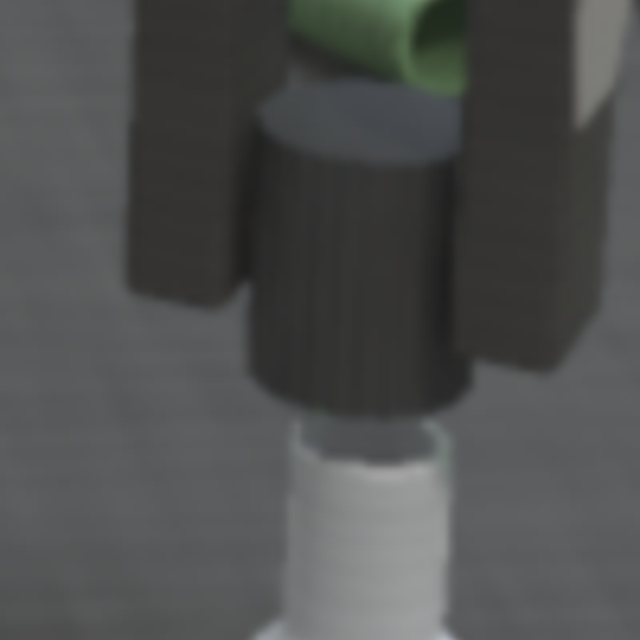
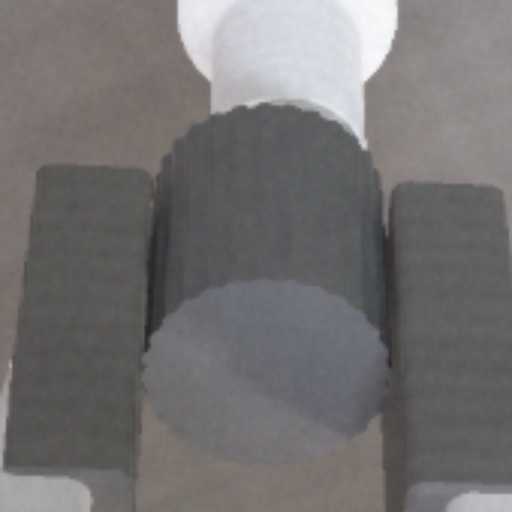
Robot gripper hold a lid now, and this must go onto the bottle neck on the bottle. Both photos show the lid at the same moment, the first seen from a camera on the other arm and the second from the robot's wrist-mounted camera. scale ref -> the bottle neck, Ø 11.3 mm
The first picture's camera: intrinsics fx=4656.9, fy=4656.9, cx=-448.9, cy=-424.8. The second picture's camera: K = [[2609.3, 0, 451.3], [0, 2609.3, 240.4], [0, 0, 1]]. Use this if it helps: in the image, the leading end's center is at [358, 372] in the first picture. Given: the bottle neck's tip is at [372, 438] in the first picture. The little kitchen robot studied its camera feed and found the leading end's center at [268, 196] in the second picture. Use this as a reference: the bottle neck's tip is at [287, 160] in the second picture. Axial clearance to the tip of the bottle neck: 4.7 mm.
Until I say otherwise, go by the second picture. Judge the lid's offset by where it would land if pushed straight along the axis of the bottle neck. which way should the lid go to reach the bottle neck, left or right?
right
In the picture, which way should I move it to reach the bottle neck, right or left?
right
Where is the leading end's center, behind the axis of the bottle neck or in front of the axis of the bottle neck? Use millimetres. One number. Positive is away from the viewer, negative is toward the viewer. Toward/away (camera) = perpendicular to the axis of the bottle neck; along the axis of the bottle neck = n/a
-0.3
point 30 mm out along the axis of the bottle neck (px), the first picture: [393, 43]
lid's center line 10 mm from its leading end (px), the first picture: [365, 242]
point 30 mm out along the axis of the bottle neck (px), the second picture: [286, 442]
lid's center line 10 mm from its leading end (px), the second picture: [267, 286]
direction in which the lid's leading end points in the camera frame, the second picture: [-0.05, -0.61, 0.79]
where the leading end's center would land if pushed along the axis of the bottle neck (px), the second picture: [269, 157]
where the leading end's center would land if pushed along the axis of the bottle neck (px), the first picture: [355, 433]
